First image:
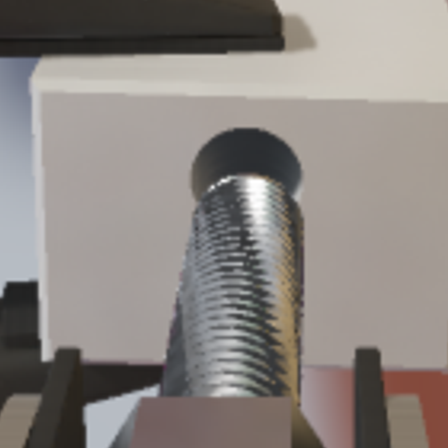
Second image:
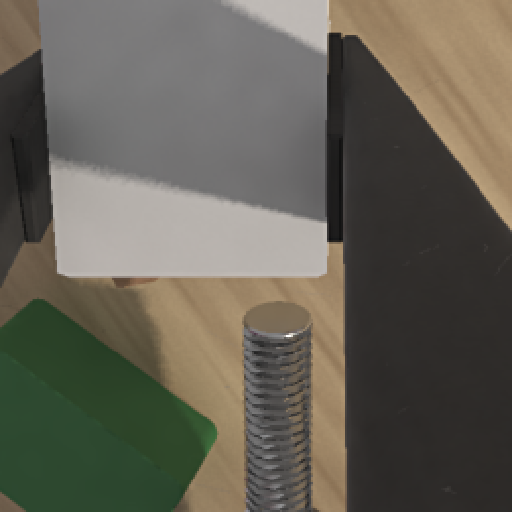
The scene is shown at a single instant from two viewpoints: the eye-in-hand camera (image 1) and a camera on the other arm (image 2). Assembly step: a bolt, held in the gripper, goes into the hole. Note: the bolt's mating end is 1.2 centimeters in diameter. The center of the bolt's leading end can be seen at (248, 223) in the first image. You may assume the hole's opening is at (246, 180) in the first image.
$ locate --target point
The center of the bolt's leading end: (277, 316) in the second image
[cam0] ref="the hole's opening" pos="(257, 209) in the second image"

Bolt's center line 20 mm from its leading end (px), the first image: (239, 310)
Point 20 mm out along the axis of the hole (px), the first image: (240, 250)
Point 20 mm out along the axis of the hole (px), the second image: (259, 321)
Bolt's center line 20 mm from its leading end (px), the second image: (278, 423)
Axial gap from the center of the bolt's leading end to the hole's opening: 19.6 mm
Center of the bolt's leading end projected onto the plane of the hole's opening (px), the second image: (275, 207)
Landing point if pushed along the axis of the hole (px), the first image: (253, 157)
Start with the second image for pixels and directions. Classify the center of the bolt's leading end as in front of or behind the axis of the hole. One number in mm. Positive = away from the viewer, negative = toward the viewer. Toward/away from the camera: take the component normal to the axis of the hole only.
0.6
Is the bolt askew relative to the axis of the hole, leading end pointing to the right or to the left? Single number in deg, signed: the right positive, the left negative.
0.4
